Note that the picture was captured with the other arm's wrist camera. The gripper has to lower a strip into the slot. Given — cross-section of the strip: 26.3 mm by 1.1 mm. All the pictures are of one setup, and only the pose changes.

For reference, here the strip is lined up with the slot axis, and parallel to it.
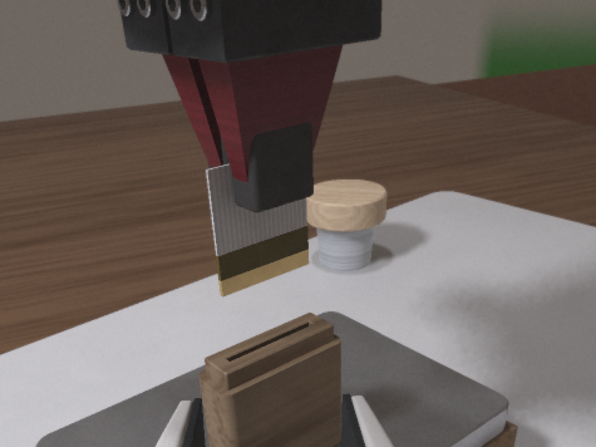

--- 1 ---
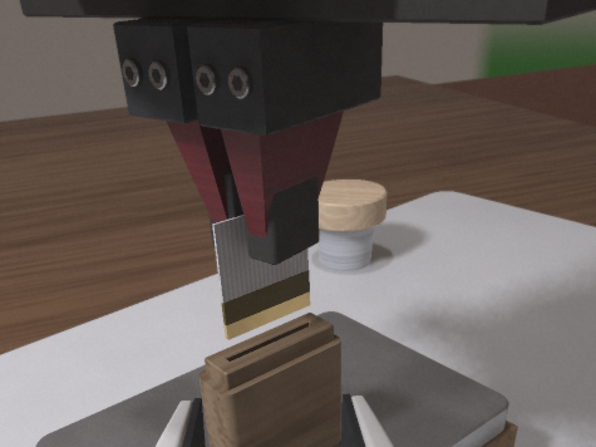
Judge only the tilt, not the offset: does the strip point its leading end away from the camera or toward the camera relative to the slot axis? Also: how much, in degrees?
0.0 deg
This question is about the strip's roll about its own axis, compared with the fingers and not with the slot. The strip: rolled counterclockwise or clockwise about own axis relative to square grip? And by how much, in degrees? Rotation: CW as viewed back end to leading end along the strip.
11.4 deg clockwise
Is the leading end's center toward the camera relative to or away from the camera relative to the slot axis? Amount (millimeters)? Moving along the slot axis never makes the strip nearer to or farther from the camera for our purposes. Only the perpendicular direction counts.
0.0 mm

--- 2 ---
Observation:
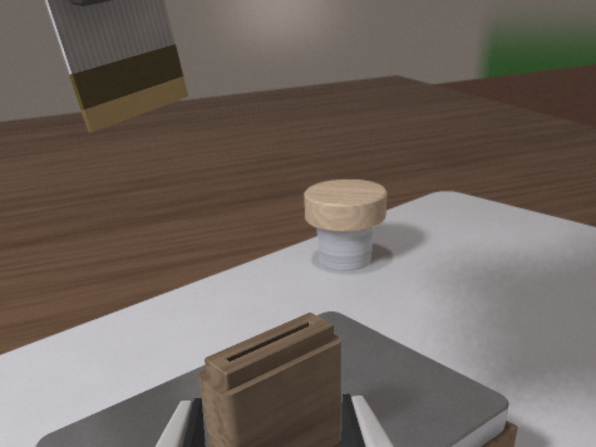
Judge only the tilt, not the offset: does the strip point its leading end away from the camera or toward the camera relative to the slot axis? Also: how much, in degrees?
1.3 deg toward
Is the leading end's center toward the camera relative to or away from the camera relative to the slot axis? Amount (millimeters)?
3.2 mm toward

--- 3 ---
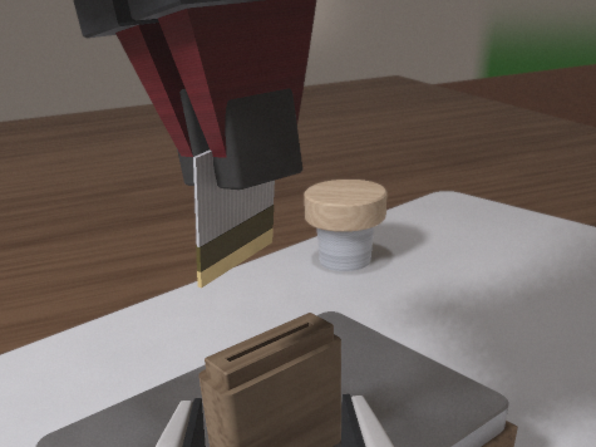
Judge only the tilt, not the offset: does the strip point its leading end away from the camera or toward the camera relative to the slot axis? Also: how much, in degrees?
8.3 deg away
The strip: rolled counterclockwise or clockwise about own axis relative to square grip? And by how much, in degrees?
16.1 deg counterclockwise
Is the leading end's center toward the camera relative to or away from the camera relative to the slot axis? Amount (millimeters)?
3.7 mm toward

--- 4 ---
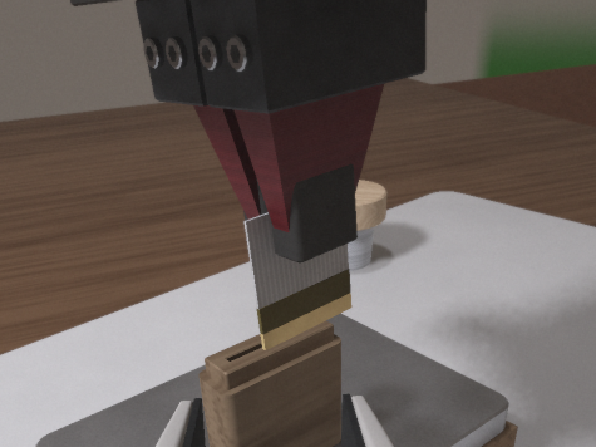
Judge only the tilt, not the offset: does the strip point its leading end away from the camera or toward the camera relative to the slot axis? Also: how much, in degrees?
1.5 deg toward
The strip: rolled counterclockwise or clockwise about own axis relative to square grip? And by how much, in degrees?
0.0 deg
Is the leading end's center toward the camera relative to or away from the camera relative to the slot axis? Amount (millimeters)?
14.2 mm toward

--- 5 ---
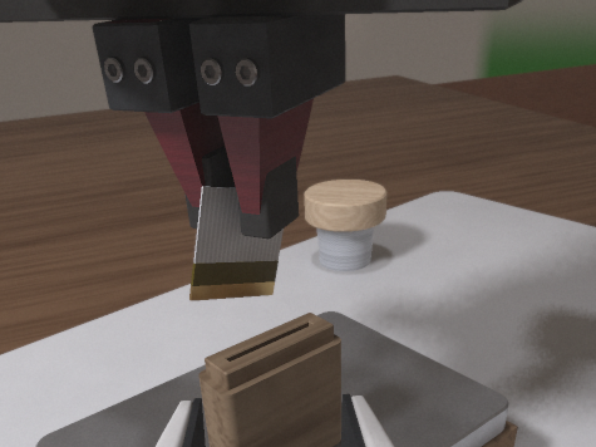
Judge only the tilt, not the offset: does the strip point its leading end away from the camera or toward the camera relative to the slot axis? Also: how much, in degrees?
7.2 deg toward
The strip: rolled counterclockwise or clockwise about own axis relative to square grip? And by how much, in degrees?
25.4 deg clockwise
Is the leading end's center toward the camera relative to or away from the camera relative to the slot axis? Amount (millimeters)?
14.4 mm away

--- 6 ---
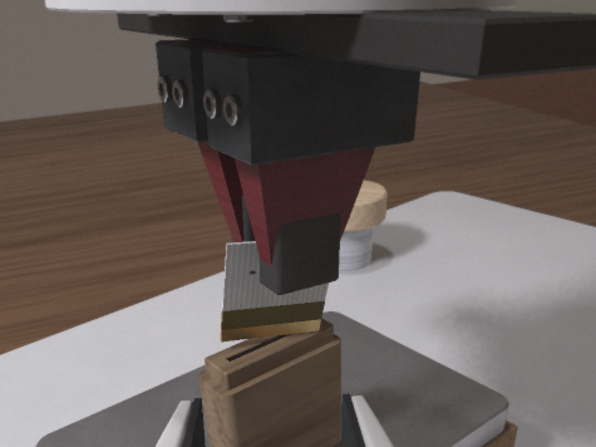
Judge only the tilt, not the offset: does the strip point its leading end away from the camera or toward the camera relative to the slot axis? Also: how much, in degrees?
13.0 deg away
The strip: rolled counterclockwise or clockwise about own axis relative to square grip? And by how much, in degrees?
13.7 deg clockwise
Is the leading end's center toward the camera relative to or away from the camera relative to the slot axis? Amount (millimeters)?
0.0 mm
